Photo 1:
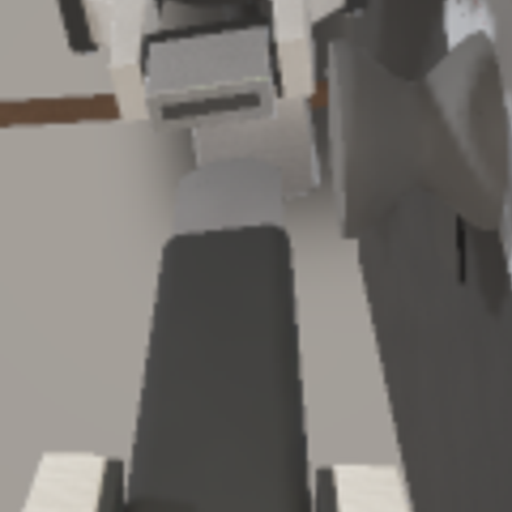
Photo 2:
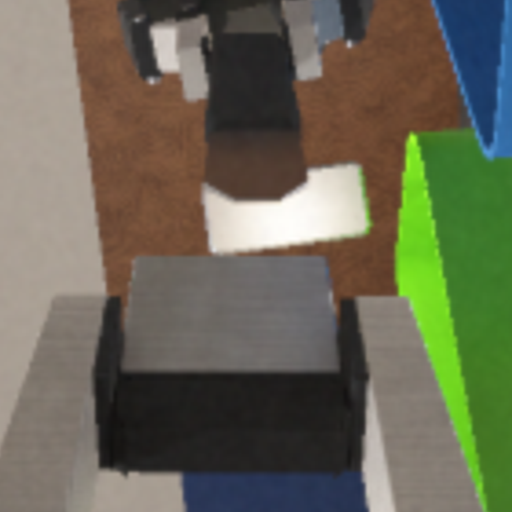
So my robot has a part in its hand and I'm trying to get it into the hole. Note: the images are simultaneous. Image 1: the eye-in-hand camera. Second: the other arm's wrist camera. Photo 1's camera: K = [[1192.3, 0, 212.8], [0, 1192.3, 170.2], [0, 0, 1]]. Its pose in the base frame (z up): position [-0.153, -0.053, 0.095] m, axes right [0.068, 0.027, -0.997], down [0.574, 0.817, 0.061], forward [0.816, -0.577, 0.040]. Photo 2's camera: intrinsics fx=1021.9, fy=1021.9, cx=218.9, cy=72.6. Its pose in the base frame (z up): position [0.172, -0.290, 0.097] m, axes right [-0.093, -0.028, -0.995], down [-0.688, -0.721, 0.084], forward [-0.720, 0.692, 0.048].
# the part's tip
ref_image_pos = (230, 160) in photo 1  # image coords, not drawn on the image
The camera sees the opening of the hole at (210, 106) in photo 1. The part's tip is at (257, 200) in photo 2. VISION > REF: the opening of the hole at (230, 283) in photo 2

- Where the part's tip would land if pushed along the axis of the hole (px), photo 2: (262, 303)
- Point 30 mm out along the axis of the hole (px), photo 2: (230, 179)
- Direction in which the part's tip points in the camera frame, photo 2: [-0.01, 0.24, -0.97]
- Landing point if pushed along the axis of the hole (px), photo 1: (229, 89)
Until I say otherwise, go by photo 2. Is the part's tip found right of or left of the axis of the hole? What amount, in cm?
Right, 0.4 cm
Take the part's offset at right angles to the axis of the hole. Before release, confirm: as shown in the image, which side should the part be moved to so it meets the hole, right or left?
Left
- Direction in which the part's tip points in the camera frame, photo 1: [0.03, -0.38, 0.93]
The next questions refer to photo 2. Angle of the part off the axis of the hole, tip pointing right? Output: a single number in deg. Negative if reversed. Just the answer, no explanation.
0
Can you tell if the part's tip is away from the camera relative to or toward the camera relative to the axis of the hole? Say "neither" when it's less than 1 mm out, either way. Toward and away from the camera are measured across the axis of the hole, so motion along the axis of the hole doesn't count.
Away
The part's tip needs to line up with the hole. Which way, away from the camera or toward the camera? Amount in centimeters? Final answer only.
Toward, 0.3 cm
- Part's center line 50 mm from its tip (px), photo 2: (252, 118)
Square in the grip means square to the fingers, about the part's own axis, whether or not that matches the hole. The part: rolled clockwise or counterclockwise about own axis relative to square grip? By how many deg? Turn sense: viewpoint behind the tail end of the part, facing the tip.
Counterclockwise, 10°
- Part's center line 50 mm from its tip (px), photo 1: (226, 282)
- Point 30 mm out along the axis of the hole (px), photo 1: (210, 182)
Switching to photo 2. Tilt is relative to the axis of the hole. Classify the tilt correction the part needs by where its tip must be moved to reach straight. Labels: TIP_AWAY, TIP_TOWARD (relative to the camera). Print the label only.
TIP_AWAY
